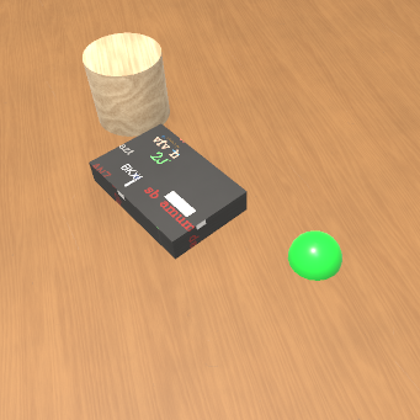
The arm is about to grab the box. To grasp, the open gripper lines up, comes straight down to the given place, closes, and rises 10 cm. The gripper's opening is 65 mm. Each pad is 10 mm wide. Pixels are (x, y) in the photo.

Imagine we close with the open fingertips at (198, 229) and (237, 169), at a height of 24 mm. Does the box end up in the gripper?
No.
